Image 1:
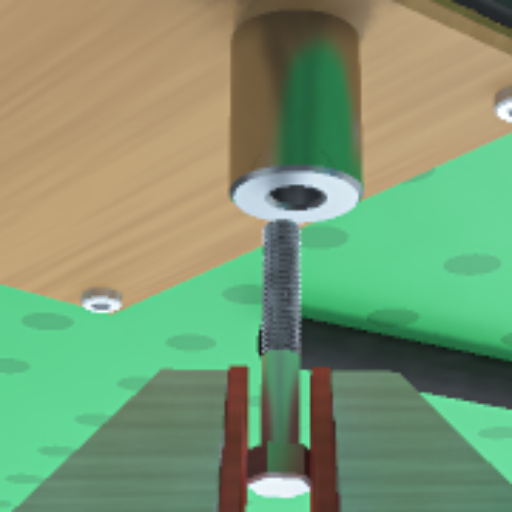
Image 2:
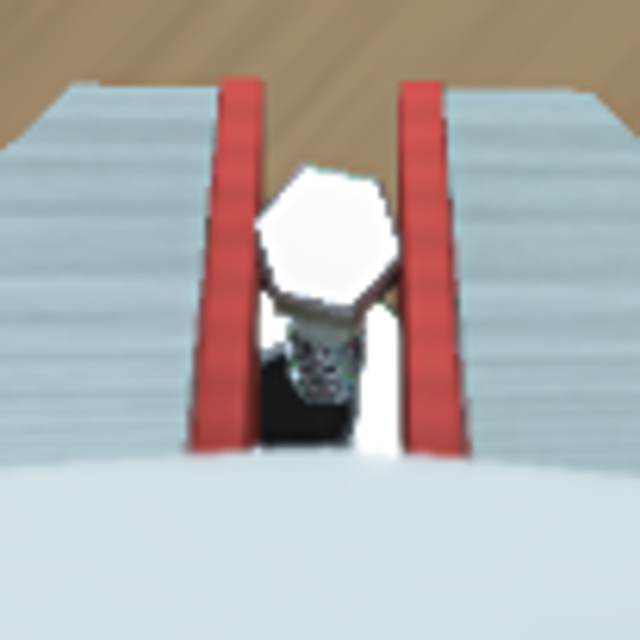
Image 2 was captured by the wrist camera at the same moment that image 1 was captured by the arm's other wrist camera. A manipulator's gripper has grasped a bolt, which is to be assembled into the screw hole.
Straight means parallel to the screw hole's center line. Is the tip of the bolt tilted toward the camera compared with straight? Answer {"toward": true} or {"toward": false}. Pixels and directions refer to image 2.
{"toward": false}
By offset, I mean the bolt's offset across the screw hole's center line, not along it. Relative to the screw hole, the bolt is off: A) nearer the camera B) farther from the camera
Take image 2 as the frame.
B
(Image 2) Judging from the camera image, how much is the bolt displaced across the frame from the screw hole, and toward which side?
1 mm toward the right
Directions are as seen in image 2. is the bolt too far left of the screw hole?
no
